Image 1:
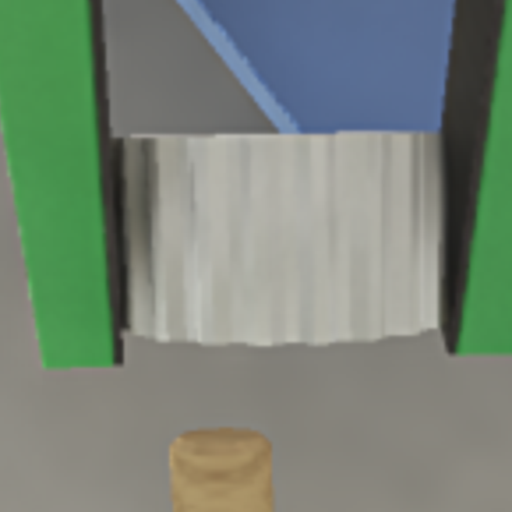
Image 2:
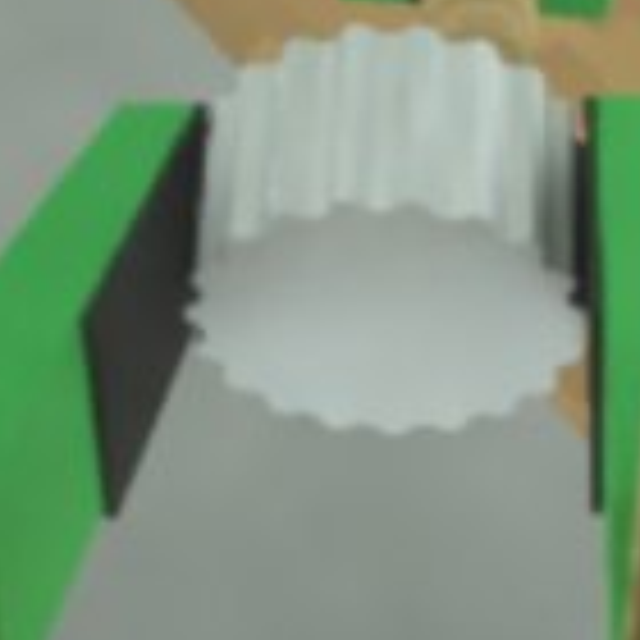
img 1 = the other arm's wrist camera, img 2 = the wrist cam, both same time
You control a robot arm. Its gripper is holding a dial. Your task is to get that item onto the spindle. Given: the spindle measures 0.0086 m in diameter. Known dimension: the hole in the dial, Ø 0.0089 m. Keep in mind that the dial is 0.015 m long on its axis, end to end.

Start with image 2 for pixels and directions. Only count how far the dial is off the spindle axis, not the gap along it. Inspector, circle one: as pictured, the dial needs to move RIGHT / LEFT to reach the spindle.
Right

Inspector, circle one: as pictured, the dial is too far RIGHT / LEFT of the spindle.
Left

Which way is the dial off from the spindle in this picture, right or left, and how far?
Left, 5.7 mm
